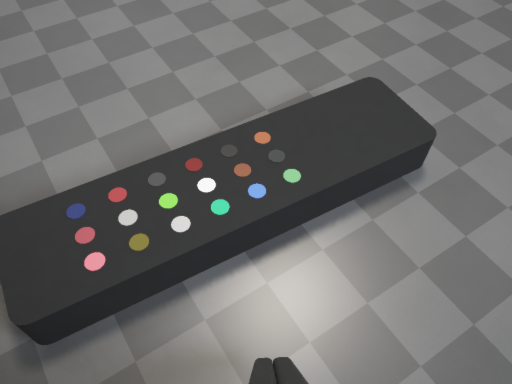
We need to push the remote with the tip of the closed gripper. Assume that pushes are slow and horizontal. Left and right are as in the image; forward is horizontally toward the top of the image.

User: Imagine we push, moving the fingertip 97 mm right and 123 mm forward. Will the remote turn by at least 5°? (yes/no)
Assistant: no
